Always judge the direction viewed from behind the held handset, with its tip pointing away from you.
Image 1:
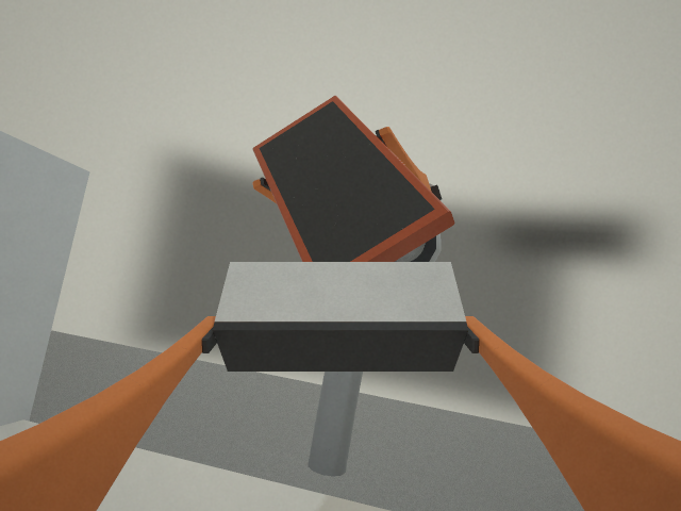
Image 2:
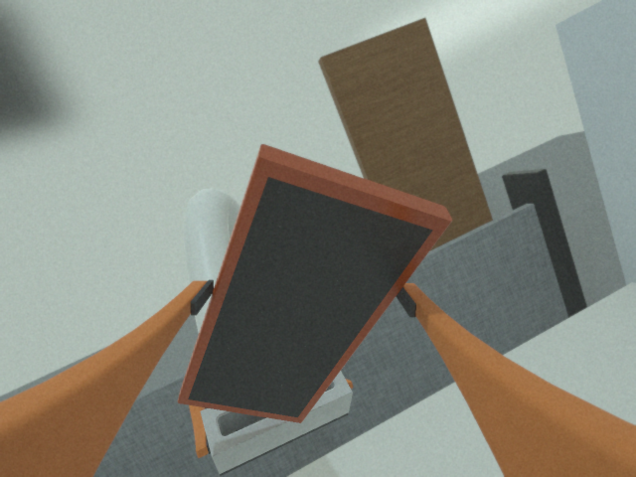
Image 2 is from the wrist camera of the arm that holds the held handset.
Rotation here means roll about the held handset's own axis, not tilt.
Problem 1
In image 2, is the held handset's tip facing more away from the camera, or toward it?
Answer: Away
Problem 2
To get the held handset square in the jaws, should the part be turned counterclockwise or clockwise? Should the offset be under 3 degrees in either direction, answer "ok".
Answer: ok
